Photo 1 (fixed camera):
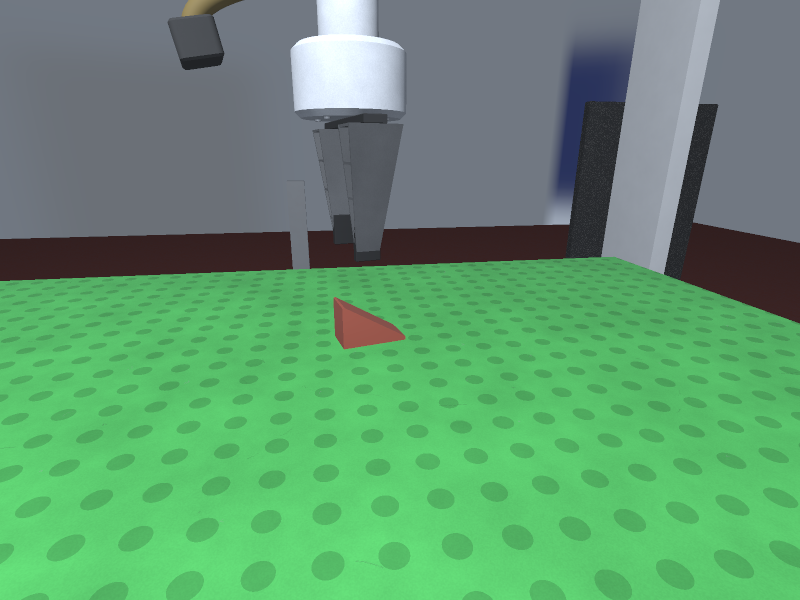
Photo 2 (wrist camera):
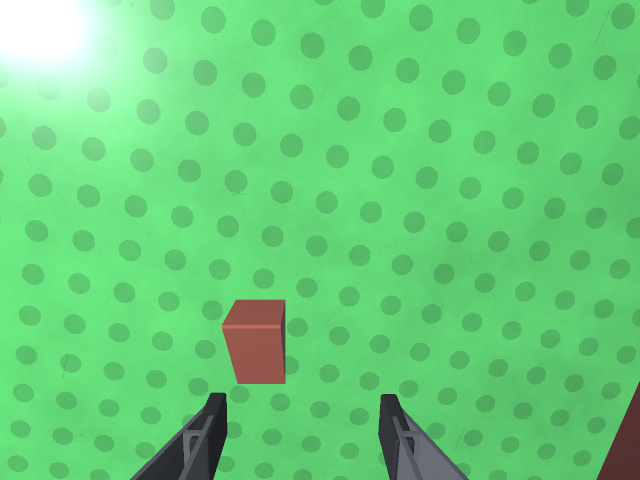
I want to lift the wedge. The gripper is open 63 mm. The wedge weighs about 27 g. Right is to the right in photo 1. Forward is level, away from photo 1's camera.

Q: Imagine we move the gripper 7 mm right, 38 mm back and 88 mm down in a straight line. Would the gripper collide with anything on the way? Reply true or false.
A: true
